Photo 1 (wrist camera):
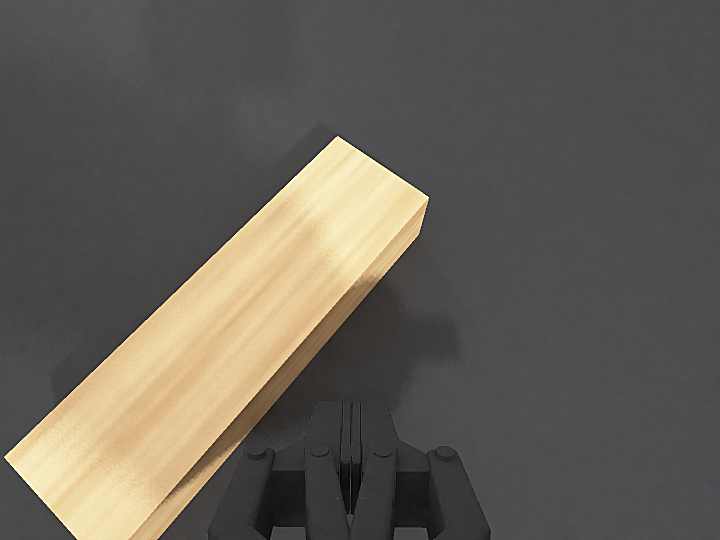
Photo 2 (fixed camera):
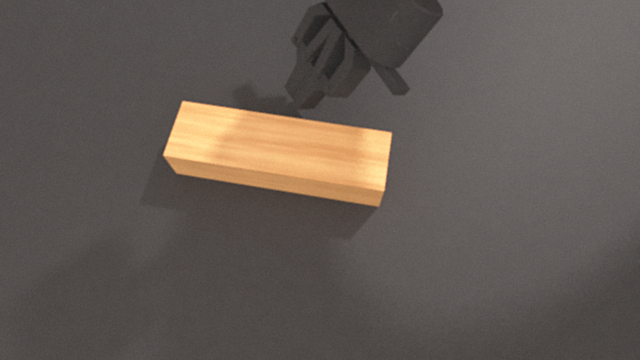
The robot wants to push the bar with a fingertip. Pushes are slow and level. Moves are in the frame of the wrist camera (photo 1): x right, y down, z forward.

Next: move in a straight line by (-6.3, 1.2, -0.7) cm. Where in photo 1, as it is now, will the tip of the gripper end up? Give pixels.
(136, 473)

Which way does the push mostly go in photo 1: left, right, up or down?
left

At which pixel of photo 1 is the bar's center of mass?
(250, 324)

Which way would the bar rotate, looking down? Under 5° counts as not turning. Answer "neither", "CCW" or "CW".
CW

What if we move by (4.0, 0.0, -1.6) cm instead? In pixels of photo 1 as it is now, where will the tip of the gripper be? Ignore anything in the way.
(496, 443)
